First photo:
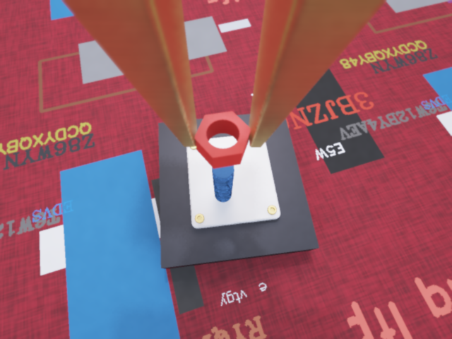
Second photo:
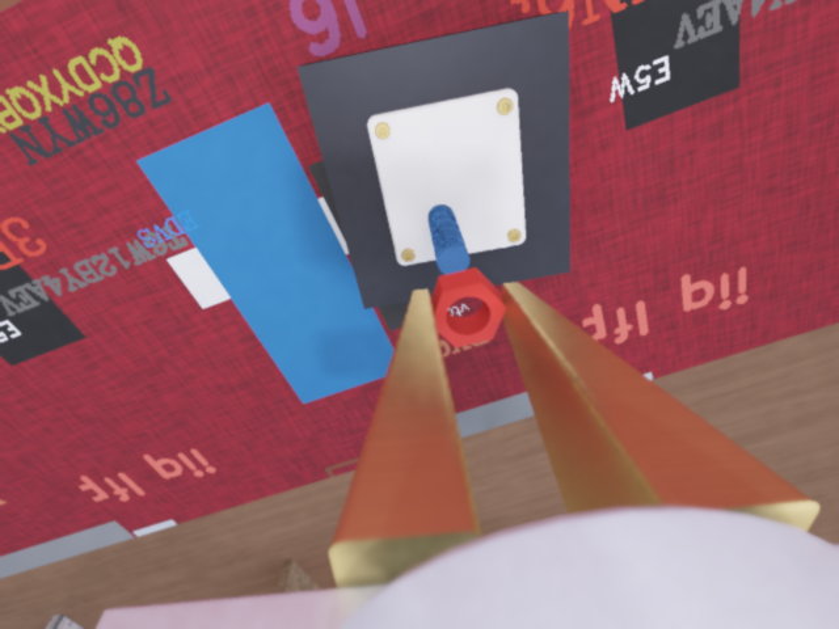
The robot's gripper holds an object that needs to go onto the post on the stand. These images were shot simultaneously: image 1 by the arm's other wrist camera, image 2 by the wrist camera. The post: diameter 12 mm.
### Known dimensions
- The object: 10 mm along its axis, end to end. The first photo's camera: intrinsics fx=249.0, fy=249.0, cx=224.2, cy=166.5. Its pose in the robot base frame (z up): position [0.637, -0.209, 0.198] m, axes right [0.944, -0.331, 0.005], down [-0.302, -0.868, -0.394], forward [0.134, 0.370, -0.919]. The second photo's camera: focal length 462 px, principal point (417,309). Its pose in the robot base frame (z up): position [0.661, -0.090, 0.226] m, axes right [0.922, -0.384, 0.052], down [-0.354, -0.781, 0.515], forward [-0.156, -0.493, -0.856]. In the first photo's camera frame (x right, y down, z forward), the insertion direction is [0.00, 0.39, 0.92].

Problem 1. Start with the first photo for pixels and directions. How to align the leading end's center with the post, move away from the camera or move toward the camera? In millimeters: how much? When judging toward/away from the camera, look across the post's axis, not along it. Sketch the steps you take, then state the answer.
The first photo: leading end at (222,146), post at (223,168)
The second photo: leading end at (463,299), post at (453,261)
Let g be the gap along the axis, d the offset away from the first photo's camera, and s the offset to the right in the first photo
s ≈ -0.1 mm
In the first photo it looks 9.1 mm out along the axis: 0.39 g + 0.92 d = 9.1
In the second photo it looks 11.8 mm out along the axis: 0.44 g - 0.87 d + 0.2 s = 11.8
Solving: g = 25.3 mm, d = -0.8 mm
=> away, 0.8 mm
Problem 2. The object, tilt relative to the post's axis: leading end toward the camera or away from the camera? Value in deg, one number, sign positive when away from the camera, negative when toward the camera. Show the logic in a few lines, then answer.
If it were straight, the object would be seen about 28° from end-on
It's seen about 29° from end-on
Its tail end leans 29 - 28 = 1° away from the camera, so its leading end points toward the camera
=> -1
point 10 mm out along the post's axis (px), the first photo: (223,159)
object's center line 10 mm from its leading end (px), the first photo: (222,133)
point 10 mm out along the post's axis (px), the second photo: (457,274)
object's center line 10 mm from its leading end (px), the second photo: (468,316)
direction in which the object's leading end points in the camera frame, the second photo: [-0.06, -0.50, 0.87]
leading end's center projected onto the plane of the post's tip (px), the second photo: (453,263)
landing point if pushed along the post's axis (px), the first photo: (222,169)
